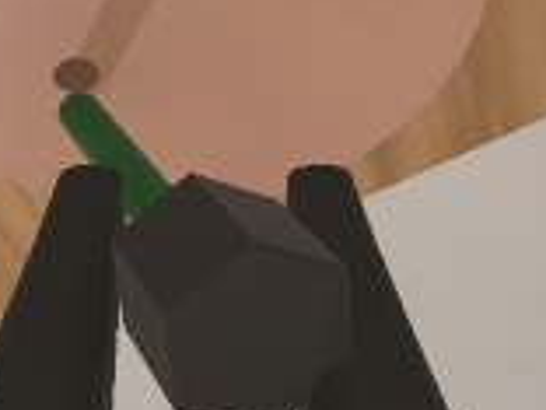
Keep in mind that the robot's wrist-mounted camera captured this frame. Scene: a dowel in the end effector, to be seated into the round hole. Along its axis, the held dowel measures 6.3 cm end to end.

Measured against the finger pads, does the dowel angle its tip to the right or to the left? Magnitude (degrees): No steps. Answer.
19° left
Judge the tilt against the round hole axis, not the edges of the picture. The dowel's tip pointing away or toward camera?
away
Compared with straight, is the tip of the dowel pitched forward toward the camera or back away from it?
The tip is pitched back away from the camera.
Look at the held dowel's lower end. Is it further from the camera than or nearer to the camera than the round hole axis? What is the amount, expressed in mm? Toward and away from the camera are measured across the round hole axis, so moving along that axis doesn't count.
4 mm further
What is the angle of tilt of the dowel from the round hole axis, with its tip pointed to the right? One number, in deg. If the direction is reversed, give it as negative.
-13
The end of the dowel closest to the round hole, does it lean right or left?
It leans left.
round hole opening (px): (76, 75)
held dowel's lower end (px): (79, 112)
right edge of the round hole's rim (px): (99, 74)
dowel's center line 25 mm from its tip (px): (134, 181)
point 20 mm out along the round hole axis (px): (83, 194)
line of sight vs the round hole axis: 43°
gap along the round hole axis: 3 mm
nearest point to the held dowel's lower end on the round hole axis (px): (77, 92)
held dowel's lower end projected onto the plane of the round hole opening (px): (78, 96)
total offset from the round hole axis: 4 mm
